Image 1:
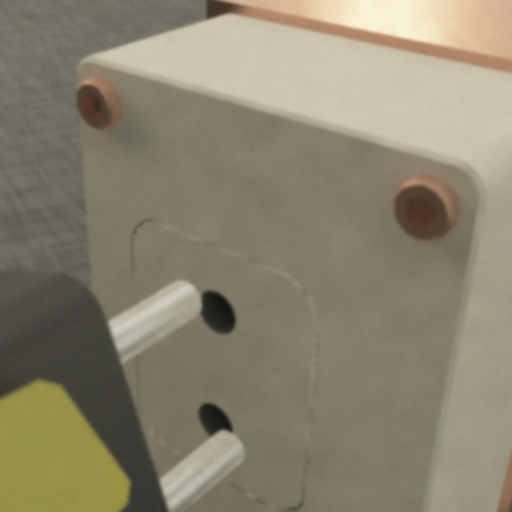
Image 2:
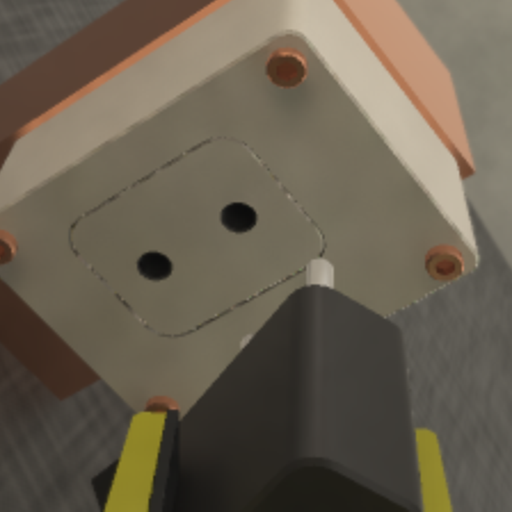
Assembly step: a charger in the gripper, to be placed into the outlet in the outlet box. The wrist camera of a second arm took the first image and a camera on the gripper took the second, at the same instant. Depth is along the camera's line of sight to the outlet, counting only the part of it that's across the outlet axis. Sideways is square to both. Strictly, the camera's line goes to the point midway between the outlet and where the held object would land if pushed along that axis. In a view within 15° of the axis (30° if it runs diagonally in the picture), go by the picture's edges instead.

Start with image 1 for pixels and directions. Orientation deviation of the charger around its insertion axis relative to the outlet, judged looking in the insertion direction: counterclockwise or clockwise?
counterclockwise

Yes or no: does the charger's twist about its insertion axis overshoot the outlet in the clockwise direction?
No

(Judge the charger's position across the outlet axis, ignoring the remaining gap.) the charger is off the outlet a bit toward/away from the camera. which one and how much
toward, 16.6 mm

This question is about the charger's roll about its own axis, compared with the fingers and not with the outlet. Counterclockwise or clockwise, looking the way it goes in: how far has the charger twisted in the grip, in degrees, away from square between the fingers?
clockwise, 32.0 degrees

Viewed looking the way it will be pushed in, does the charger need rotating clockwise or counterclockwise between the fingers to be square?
counterclockwise

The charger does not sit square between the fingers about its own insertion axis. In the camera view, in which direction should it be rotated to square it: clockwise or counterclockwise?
Counterclockwise
